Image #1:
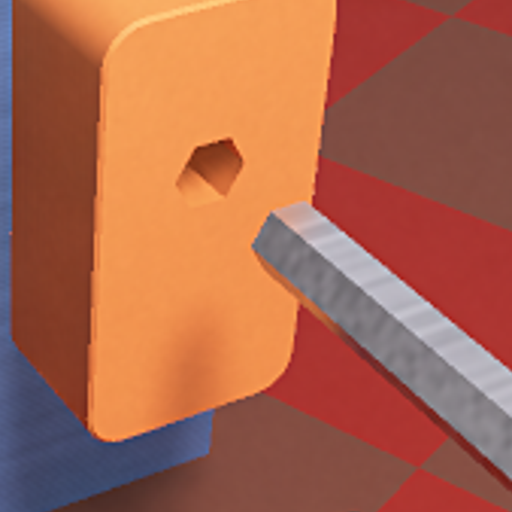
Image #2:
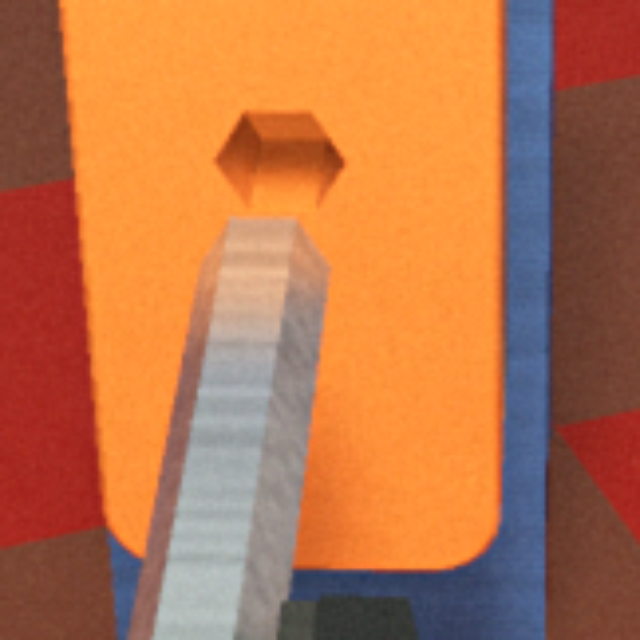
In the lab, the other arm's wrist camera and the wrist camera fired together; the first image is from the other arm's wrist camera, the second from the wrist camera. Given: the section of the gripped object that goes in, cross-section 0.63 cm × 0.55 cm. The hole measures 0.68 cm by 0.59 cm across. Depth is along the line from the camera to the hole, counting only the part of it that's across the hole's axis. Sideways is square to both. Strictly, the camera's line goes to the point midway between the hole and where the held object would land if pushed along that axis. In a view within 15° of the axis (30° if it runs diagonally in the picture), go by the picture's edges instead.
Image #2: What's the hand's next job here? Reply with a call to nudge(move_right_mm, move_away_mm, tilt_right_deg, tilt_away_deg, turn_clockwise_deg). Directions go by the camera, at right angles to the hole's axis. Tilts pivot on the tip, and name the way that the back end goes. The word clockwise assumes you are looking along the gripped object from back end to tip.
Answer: nudge(-0.1, 0.1, 0, 0, 0)
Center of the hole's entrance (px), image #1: (210, 173)
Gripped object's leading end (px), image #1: (281, 233)
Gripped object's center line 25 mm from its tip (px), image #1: (493, 416)
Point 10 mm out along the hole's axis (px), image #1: (280, 234)
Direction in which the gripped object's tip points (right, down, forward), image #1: [-0.45, -0.55, 0.70]
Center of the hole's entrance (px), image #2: (280, 161)
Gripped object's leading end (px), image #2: (266, 262)
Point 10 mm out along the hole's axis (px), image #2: (263, 263)
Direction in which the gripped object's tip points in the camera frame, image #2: [0.00, -0.56, 0.83]
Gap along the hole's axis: 1.0 cm
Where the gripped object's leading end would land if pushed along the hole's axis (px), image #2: (283, 161)
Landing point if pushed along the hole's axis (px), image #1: (211, 172)
